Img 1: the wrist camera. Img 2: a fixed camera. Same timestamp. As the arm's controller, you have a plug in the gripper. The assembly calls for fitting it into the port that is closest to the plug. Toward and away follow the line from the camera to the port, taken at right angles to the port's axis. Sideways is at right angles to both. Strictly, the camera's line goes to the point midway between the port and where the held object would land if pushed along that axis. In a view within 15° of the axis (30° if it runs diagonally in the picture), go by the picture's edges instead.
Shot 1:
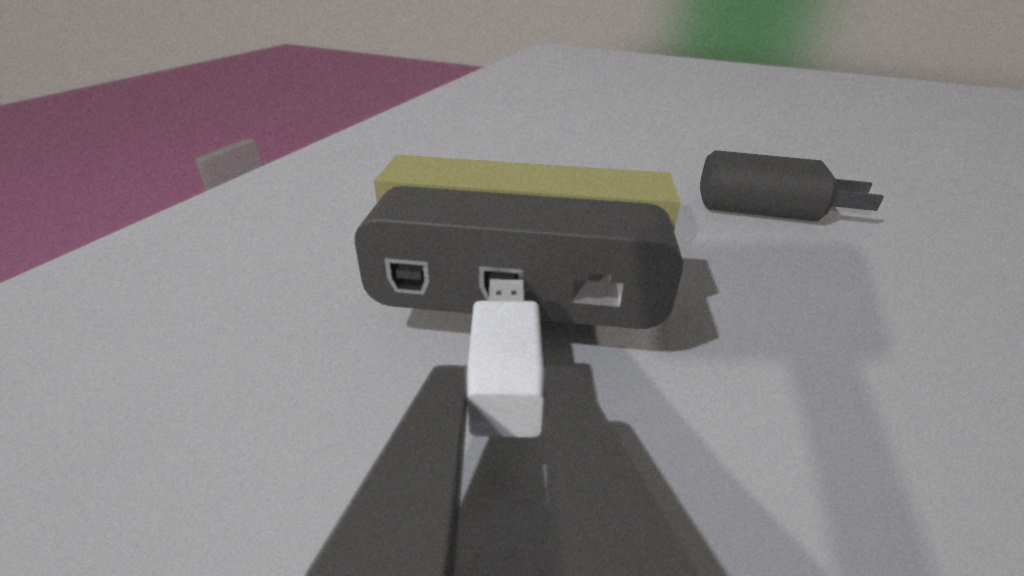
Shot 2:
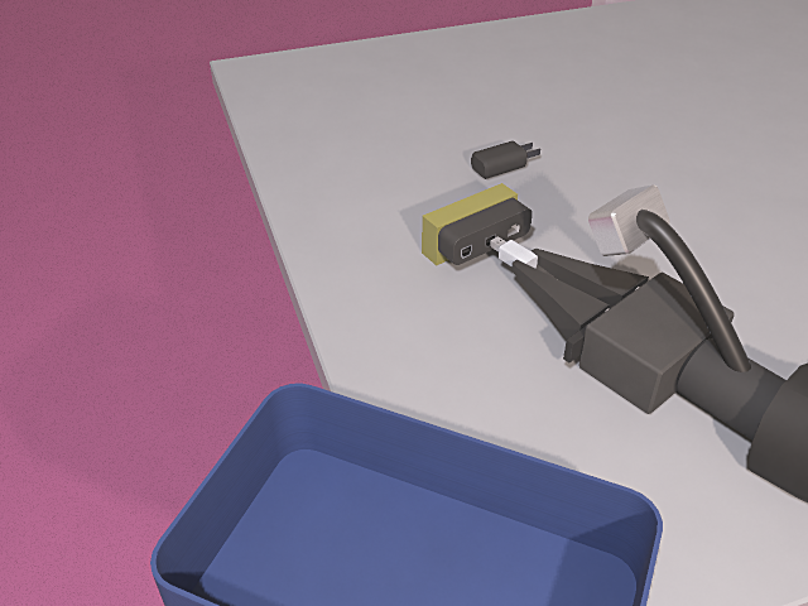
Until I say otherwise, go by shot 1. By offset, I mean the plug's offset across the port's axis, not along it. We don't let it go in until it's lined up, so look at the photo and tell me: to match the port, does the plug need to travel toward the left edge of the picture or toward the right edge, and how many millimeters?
Toward the left edge, 1.7 mm
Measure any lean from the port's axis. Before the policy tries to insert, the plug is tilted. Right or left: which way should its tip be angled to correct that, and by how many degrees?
Right, 6.8 degrees
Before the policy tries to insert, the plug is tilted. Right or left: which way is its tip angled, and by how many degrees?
Left, 6.8 degrees
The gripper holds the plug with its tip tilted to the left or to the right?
The tip is tilted to the left.
